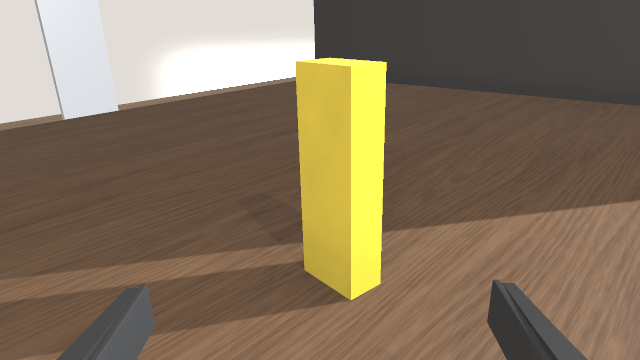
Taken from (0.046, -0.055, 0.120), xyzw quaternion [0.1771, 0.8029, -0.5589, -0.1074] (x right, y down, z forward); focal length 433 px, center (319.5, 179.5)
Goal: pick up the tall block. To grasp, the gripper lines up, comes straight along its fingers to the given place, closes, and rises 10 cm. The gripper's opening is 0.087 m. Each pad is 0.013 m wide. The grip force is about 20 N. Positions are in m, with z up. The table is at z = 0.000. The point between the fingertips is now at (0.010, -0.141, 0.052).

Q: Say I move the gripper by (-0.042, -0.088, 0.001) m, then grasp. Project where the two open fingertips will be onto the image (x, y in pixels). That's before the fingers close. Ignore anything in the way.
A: (232, 174) and (418, 170)

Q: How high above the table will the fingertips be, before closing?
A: 0.052 m

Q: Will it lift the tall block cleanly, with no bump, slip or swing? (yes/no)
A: yes

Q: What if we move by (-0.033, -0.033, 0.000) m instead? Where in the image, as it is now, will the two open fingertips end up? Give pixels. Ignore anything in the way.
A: (243, 227) and (491, 223)
